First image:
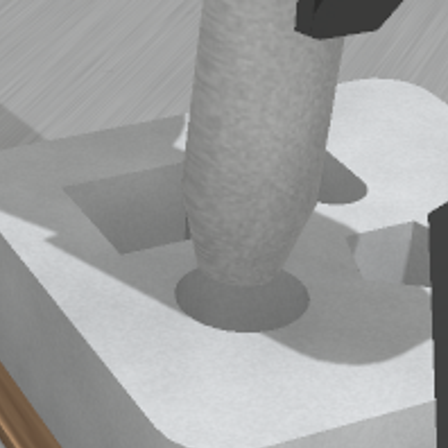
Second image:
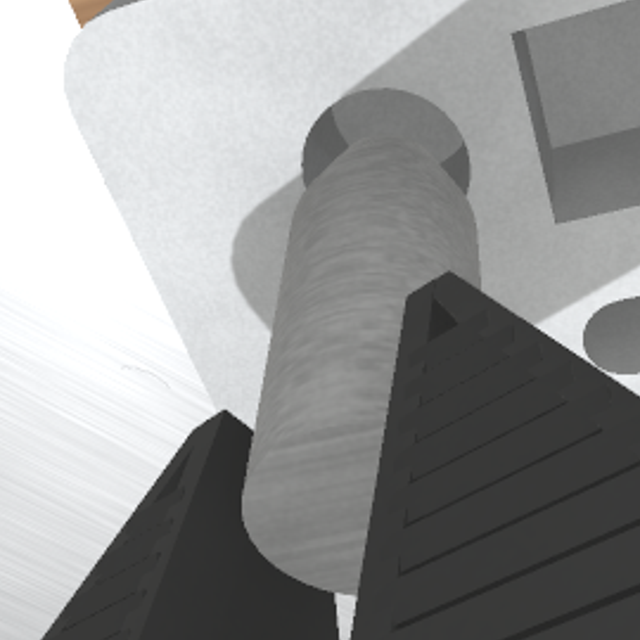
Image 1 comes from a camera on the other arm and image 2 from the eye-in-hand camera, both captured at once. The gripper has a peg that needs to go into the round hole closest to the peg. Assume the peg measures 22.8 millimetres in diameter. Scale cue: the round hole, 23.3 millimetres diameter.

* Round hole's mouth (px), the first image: x=242, y=295
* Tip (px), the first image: x=238, y=267
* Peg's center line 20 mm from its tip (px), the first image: x=254, y=156
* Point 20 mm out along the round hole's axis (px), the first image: x=249, y=191
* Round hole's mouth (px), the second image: x=385, y=171
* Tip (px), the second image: x=386, y=182
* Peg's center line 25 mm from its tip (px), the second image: x=380, y=292
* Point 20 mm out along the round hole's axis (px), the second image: x=367, y=239
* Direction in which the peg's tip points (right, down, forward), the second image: [0.05, -0.66, 0.75]
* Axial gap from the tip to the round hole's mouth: 5.2 mm
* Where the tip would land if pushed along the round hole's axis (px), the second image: x=390, y=166
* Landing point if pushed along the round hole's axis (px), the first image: x=236, y=293
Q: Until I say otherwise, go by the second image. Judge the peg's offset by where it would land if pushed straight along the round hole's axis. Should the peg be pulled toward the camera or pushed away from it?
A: pushed
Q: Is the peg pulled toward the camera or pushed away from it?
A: pulled
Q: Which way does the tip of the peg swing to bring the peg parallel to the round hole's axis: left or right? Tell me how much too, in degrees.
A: Right, 5.8 degrees
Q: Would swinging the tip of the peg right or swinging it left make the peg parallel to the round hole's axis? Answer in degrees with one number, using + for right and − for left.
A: 5.8
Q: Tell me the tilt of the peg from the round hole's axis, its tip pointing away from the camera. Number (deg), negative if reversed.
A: -3.8
